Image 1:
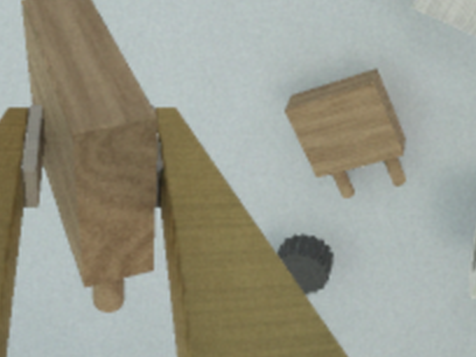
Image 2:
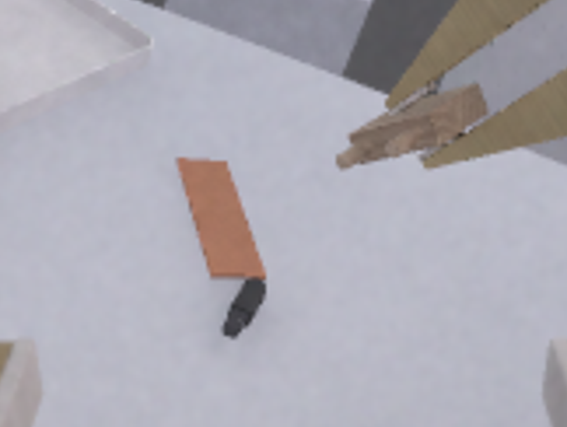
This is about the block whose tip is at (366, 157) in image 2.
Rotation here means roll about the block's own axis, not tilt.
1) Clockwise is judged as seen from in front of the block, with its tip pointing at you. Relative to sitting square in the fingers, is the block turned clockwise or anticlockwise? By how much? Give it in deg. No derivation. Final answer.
15° clockwise
